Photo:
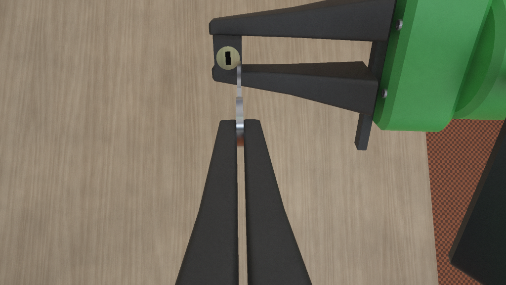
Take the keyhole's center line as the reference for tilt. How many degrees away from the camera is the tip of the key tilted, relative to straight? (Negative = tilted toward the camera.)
-21°

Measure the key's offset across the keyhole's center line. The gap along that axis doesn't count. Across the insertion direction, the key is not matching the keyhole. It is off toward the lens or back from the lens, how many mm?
Back from the lens, 2.5 mm.

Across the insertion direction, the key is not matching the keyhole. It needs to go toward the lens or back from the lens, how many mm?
Toward the lens, 2.5 mm.

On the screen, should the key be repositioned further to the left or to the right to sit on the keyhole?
It should be repositioned further to the left.

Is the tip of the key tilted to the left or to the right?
The tip is tilted to the right.

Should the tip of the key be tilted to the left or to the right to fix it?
The tip should be tilted to the left.
